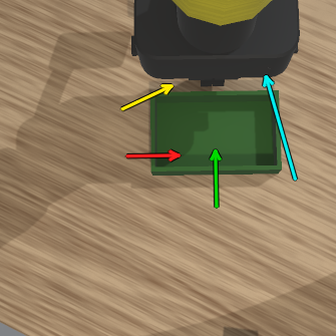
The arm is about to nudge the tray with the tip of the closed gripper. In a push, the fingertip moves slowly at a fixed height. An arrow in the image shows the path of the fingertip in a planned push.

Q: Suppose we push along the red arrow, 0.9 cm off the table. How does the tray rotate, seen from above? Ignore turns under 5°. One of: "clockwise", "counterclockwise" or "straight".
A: counterclockwise

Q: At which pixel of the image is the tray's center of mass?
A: (214, 134)

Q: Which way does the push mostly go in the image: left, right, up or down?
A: right
